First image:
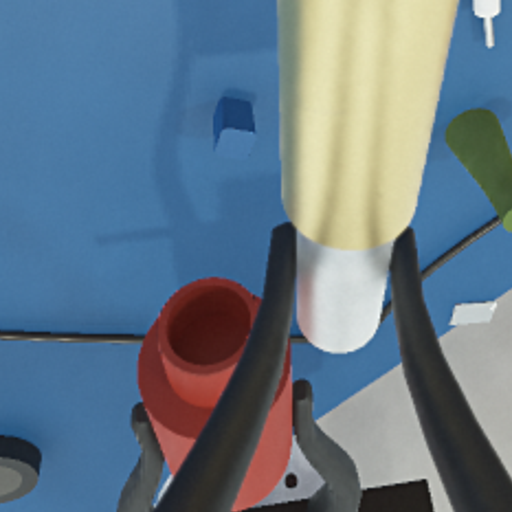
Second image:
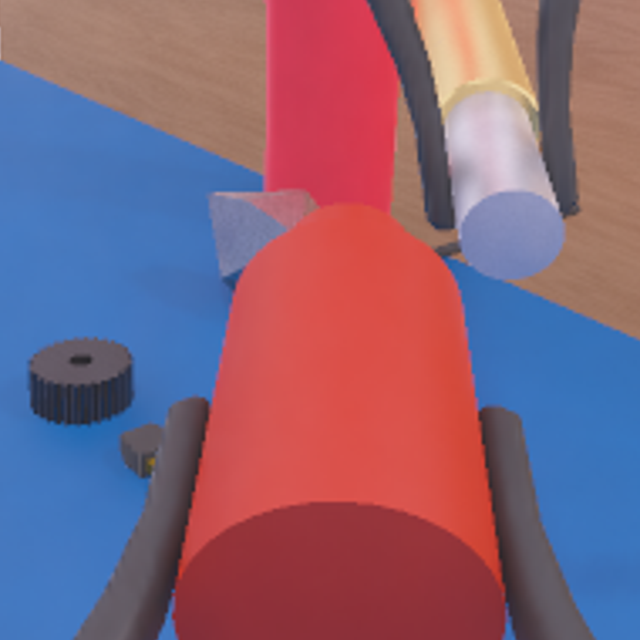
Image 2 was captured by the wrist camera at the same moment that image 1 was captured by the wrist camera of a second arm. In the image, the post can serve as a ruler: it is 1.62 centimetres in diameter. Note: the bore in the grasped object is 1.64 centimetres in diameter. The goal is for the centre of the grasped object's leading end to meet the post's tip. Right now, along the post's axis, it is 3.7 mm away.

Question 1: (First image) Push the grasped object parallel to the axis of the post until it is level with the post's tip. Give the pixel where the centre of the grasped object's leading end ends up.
[207, 314]
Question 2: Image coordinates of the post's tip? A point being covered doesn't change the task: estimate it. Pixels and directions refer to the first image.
[338, 311]
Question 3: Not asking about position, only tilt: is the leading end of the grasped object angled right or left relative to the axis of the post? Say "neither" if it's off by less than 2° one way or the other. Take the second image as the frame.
neither
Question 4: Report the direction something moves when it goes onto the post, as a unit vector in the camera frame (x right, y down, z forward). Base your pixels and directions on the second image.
[0.02, -0.48, 0.87]
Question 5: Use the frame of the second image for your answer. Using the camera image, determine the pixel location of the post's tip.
[511, 236]
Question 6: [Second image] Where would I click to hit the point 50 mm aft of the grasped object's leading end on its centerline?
[342, 503]
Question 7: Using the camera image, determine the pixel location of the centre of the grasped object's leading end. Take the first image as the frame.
[208, 323]
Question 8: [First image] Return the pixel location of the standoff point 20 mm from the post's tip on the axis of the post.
[334, 356]
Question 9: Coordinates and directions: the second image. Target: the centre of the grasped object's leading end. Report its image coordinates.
[348, 260]
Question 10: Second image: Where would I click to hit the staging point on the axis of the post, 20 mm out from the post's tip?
[529, 311]
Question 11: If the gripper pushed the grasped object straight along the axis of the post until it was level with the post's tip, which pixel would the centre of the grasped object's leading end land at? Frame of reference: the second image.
[348, 247]
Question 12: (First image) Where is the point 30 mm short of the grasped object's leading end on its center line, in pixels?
[220, 386]
